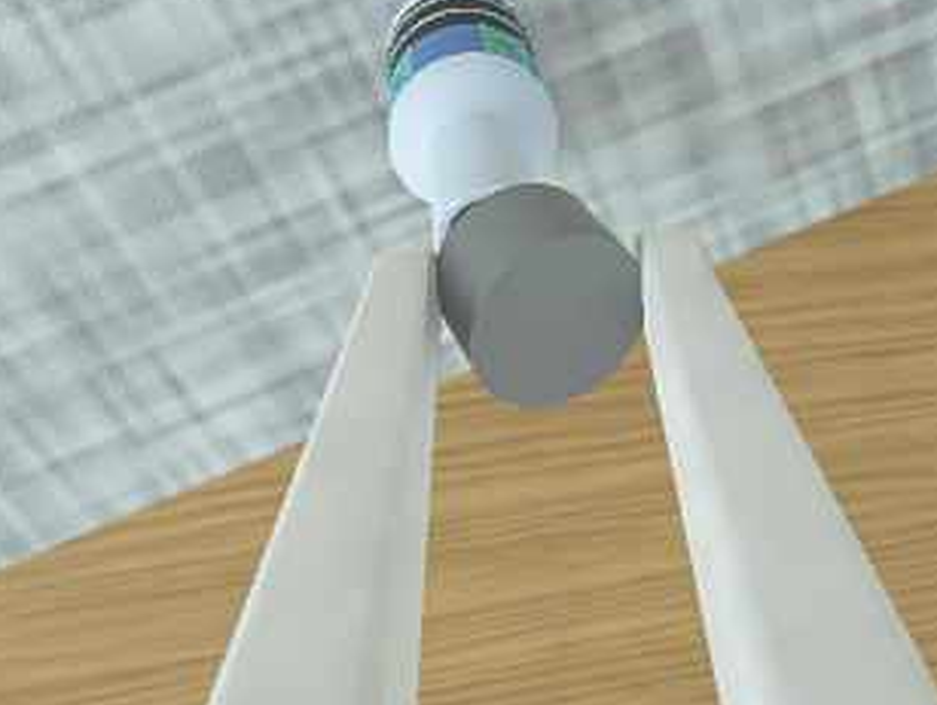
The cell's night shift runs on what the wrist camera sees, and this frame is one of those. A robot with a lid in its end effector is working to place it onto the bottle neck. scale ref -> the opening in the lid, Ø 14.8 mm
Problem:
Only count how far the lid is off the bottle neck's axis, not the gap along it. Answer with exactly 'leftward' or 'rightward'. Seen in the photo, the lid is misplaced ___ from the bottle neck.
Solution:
rightward
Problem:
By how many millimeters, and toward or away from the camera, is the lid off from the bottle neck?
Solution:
1.7 mm toward the camera.
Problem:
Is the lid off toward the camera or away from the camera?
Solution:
toward the camera
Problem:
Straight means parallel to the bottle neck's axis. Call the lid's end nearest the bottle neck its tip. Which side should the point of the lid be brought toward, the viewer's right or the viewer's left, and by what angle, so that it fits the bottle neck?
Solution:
The viewer's right, 14°
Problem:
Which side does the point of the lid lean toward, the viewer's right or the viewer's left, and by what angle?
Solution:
The viewer's left, 14°
